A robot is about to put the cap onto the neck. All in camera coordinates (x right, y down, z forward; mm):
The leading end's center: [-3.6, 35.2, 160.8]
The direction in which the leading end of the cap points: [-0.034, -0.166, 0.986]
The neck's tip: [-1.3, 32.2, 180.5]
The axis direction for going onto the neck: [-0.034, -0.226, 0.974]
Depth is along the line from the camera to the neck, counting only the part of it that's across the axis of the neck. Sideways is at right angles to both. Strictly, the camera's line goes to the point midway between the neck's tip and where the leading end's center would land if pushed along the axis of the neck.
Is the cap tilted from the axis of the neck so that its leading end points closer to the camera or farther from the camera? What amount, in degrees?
farther, 3°

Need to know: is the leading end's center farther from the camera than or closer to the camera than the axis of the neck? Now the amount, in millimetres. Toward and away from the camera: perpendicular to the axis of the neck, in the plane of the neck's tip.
closer, 1.6 mm

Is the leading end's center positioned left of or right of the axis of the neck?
left
